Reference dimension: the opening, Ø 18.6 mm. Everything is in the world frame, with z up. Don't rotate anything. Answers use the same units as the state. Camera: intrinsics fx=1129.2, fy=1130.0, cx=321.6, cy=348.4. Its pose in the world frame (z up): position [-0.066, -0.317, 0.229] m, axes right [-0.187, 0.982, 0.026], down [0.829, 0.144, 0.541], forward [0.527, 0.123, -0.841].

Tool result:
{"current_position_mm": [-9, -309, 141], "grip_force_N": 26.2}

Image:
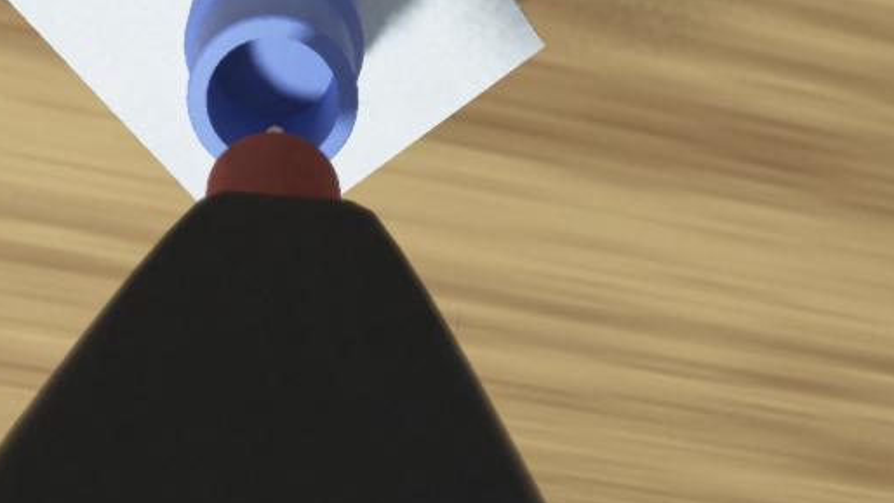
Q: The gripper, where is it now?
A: [-9, -309, 141]
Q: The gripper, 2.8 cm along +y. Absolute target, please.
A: [-9, -281, 141]
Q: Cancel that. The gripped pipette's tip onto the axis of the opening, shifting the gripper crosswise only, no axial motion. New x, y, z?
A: [-10, -310, 141]
